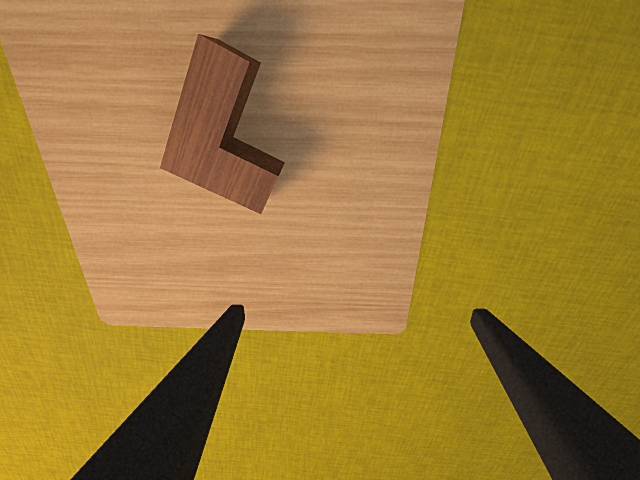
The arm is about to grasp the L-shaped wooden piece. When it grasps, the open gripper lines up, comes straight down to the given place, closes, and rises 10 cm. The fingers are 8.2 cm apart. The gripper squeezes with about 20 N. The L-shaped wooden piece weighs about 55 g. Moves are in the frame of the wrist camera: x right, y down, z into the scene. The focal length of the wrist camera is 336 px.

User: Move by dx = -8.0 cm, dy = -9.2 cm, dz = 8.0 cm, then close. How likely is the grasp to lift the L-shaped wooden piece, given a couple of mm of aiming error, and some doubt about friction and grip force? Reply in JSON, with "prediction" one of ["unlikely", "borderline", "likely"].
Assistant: {"prediction": "likely"}

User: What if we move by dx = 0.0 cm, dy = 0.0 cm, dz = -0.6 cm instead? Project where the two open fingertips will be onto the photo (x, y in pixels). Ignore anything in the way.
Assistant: [240, 316] and [479, 320]

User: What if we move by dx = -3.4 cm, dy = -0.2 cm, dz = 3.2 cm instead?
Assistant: [186, 293] and [365, 296]

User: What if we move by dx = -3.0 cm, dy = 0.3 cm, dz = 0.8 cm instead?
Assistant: [170, 315] and [383, 318]

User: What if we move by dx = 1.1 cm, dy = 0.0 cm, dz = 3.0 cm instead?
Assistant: [284, 298] and [466, 301]
